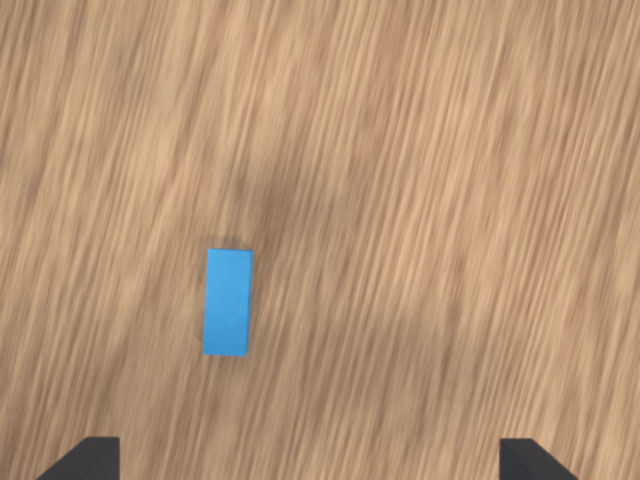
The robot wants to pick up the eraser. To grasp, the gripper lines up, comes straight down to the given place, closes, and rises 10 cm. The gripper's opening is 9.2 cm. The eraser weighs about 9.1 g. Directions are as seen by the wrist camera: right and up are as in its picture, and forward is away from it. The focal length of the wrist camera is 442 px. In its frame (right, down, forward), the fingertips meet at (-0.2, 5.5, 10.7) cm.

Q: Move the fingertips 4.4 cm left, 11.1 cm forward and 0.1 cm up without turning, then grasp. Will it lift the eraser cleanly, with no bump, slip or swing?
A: Yes
